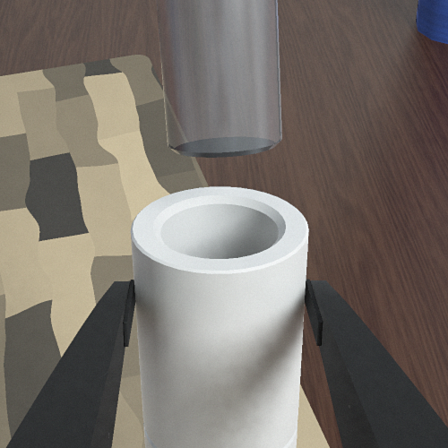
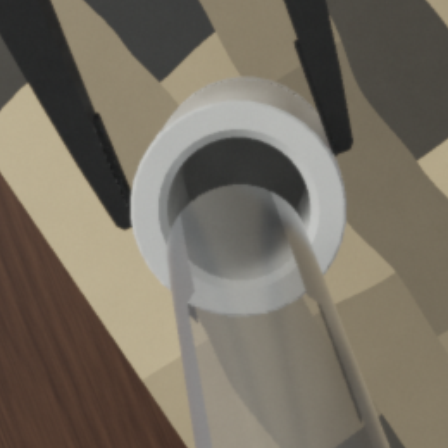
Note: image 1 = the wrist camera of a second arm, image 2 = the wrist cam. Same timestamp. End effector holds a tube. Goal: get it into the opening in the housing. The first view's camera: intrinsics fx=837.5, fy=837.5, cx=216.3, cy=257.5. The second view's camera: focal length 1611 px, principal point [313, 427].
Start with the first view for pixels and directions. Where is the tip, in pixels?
[225, 146]

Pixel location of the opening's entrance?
[219, 224]

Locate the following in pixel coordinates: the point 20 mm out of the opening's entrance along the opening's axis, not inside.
[219, 120]

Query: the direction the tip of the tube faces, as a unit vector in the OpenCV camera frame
[0.06, 0.95, 0.32]

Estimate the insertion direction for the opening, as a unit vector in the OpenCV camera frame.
[0.01, 0.86, 0.52]

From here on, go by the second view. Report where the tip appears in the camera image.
[237, 250]

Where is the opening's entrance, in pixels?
[238, 210]

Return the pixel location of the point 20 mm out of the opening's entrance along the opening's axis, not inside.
[235, 232]

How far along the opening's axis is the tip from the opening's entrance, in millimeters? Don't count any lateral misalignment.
13.8 mm

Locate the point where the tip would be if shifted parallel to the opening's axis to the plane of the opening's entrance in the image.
[239, 234]

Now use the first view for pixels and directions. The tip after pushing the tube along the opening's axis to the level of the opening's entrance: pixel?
[225, 215]

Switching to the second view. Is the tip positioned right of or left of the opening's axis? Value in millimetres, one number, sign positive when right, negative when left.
0.1

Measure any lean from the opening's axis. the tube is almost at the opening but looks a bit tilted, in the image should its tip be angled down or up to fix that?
its tip should be angled down.

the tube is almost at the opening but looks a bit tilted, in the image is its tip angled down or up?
its tip is angled up.

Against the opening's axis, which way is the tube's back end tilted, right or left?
right

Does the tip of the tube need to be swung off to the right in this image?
Yes.

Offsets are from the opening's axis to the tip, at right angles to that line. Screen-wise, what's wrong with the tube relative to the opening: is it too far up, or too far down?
It's too far down on the screen.

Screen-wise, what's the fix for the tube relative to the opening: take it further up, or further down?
Take it further up on the screen.

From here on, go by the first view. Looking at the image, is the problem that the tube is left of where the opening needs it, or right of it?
It's right of it.

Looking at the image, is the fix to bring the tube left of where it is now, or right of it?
The fix is to bring it left.
